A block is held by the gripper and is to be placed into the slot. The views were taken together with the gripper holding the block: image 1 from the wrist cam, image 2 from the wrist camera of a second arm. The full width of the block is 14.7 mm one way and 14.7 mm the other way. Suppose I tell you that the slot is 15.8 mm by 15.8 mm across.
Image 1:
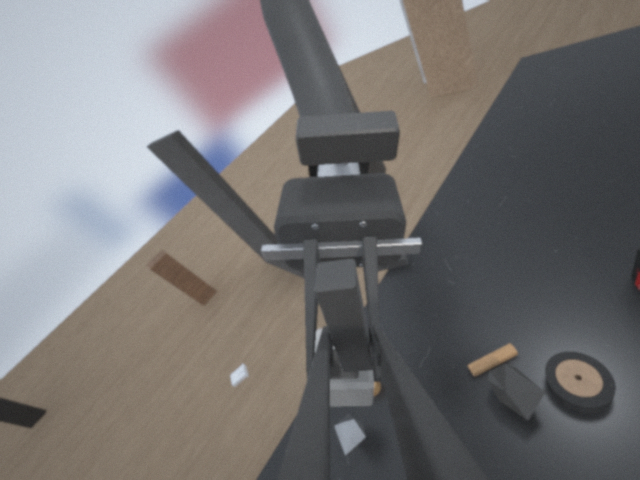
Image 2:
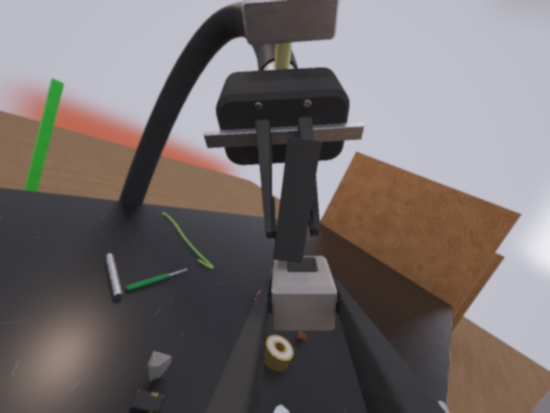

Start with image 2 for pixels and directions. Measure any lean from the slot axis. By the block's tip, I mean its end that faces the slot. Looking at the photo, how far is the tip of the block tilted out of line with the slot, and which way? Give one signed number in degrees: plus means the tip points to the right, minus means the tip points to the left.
-7.2°

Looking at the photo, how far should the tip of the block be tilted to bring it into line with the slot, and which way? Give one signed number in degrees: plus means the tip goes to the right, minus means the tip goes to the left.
7.2°

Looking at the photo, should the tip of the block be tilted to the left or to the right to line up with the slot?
To the right.

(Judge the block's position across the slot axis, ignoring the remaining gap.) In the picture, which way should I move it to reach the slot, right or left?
right
